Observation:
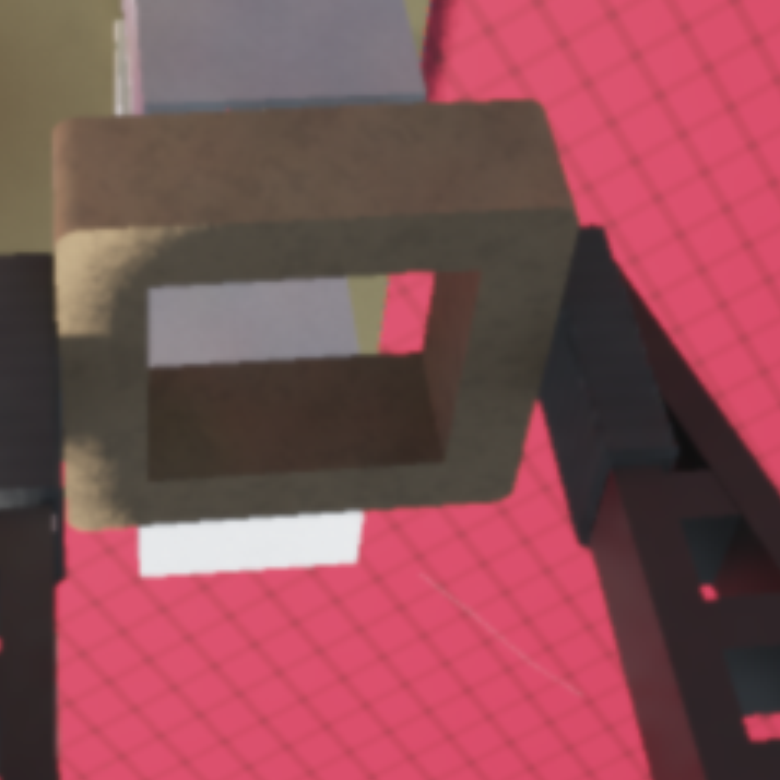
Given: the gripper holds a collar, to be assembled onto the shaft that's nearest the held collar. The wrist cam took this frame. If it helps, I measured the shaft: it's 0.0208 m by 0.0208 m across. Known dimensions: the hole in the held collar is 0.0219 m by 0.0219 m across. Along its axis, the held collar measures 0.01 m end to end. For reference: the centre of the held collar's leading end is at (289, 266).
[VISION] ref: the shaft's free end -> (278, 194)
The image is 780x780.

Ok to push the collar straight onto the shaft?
Yes. It's lined up and straight, so guide it straight on.
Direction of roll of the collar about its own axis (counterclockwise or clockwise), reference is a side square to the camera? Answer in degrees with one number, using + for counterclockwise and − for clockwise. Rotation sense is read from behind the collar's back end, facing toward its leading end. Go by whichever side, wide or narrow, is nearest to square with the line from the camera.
-9
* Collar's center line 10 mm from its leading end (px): (306, 379)
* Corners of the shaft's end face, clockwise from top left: (142, 104), (426, 92), (398, 274), (141, 287)
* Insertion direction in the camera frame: [-0.10, -0.66, 0.74]
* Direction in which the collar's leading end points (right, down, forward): [-0.10, -0.66, 0.75]
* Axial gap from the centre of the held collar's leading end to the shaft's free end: 7.5 mm
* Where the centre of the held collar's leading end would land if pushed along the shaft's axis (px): (278, 190)
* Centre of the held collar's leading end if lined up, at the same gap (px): (289, 270)
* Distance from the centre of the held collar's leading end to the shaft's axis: 0.4 mm
